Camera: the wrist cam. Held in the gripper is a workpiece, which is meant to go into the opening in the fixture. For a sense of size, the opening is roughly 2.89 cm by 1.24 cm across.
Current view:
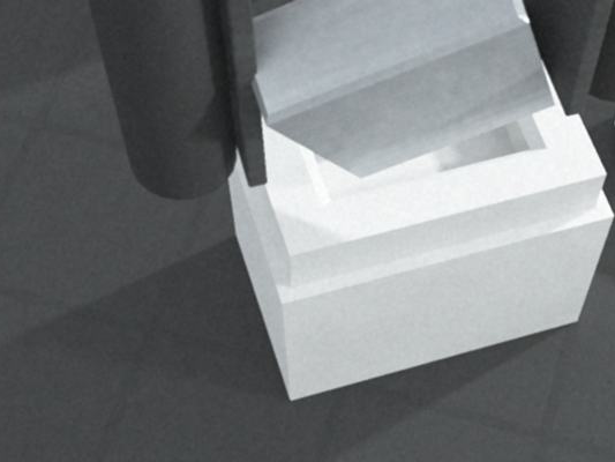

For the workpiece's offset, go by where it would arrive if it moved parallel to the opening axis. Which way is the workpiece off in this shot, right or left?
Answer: It's off to the right.

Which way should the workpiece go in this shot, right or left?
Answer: It should go left.

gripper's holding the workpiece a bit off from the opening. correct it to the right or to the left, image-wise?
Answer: to the left

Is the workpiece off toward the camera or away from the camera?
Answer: toward the camera

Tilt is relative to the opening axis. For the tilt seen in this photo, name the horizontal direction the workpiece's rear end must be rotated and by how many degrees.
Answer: Right, 10°

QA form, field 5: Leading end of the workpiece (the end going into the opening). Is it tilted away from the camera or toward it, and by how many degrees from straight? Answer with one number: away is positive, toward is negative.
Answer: 30°

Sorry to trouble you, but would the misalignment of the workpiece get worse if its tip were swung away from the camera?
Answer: Yes

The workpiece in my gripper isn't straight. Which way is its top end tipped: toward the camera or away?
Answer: Toward the camera.

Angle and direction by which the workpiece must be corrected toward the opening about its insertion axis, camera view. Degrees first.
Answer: 2° counterclockwise

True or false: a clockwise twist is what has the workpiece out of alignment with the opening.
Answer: True

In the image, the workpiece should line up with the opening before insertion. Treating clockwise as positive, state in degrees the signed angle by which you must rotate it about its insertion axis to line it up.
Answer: -2°
